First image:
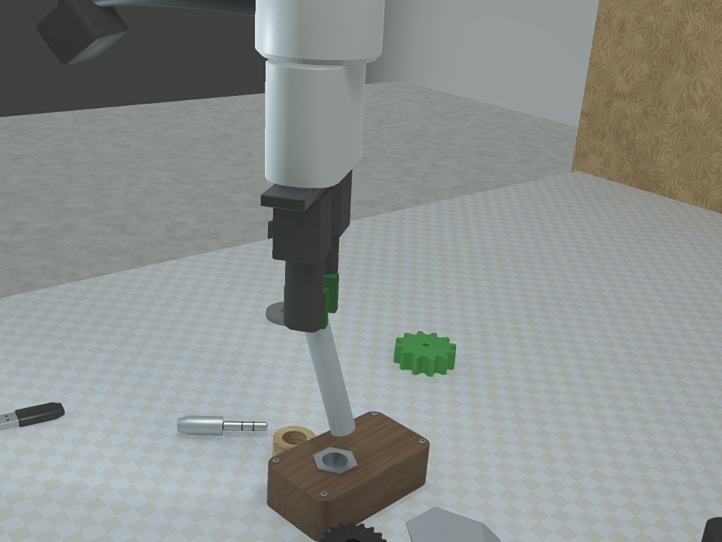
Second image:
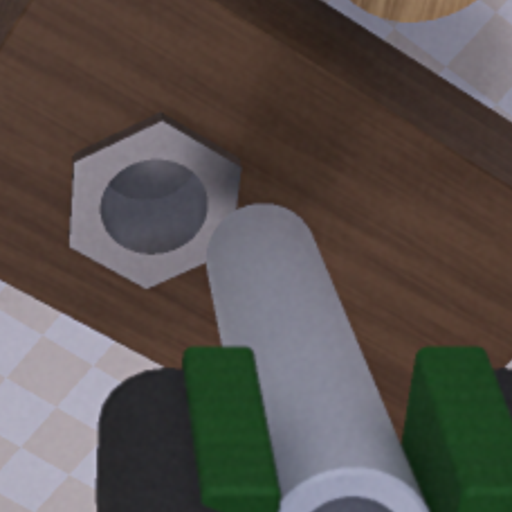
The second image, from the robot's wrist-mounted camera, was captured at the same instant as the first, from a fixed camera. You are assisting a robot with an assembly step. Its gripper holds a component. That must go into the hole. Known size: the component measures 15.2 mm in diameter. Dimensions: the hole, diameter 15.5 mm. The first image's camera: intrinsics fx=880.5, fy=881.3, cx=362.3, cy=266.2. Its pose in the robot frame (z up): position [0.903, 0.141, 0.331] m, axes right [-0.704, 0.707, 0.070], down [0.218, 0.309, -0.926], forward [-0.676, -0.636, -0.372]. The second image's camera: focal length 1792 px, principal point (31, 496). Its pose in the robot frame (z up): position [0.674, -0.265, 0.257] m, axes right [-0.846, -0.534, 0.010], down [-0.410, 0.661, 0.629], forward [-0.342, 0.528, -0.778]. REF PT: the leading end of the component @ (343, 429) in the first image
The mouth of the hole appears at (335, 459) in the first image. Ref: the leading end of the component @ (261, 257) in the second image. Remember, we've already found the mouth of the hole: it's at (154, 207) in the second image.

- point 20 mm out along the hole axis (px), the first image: (337, 430)
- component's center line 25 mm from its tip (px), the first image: (333, 393)
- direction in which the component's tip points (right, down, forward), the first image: [0.21, 0.91, 0.35]
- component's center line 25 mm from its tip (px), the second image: (277, 311)
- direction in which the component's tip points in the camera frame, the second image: [0.04, -0.39, 0.92]
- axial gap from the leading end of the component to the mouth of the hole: 12.8 mm
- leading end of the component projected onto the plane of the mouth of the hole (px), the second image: (251, 210)
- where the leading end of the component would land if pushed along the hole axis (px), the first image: (341, 447)
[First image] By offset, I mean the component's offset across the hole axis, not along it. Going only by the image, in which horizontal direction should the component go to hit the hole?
Leftward
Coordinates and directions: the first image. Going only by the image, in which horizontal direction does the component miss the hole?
Rightward
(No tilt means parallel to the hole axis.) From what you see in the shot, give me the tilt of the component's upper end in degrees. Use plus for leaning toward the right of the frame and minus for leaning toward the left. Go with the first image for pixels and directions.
-16°
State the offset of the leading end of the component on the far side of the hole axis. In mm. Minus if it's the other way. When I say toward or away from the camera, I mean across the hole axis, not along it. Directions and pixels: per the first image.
13.6
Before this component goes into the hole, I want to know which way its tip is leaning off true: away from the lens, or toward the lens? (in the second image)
Away from the lens
